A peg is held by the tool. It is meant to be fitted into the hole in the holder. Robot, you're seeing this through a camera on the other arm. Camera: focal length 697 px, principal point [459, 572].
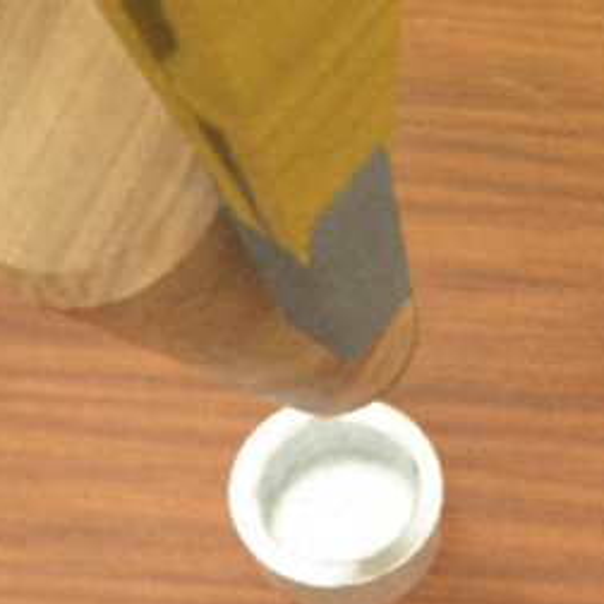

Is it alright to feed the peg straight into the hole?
Not yet. Swing the peg's rear end 19 deg to the right and 19 deg away from the viewer, pivoting on its bottom. Move the peg 5.6 mm to the left and 4.2 mm toward the viewer. Then guide it straight in.
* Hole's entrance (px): [336, 485]
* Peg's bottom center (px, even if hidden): [333, 325]
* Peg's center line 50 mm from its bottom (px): [100, 140]
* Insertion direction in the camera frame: [-0.04, 0.34, 0.94]
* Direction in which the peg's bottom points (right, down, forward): [0.20, -0.05, 0.98]
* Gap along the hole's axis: 42.3 mm
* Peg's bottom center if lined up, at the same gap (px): [301, 354]
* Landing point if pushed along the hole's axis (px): [359, 462]
